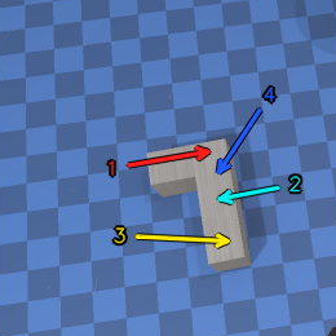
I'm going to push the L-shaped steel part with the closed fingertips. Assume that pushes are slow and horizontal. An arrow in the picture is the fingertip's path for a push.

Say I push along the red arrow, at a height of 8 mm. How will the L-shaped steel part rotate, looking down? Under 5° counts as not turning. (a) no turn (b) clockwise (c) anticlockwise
b
